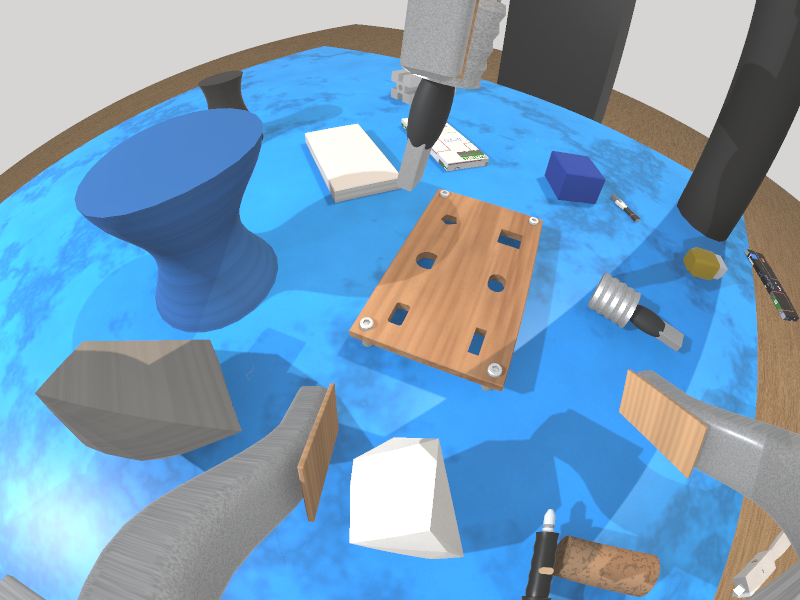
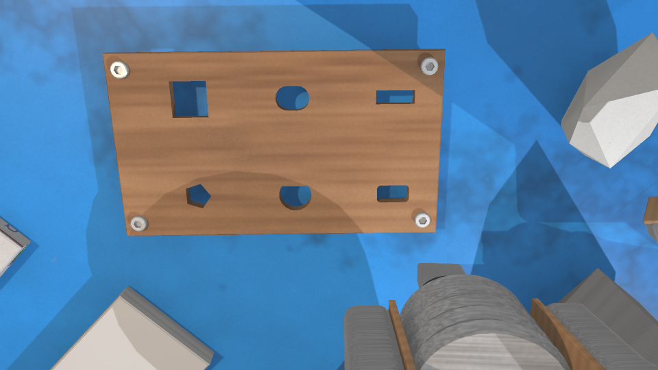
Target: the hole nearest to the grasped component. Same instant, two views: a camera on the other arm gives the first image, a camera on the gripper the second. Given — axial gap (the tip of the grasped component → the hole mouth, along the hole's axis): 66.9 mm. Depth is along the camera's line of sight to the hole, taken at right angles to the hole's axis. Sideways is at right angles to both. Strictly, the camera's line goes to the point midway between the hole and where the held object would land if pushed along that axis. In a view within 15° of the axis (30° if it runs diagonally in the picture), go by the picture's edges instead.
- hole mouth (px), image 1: (399, 313)
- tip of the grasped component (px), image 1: (409, 181)
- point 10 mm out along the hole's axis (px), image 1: (400, 298)
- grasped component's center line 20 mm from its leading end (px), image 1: (427, 121)
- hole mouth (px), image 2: (392, 193)
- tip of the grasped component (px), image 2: (438, 272)
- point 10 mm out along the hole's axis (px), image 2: (396, 202)
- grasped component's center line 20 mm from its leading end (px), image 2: (451, 302)
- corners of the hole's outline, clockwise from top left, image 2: (377, 185), (409, 185), (408, 201), (376, 202)
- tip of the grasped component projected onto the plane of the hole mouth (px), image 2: (399, 189)
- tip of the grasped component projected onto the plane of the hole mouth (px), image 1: (400, 318)
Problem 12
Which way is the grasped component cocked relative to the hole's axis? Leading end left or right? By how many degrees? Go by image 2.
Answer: 1 degree right
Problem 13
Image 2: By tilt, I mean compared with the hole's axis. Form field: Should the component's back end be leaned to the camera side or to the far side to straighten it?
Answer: The back end should be leaned 11° to the far side.
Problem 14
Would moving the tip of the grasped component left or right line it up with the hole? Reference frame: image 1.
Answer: left
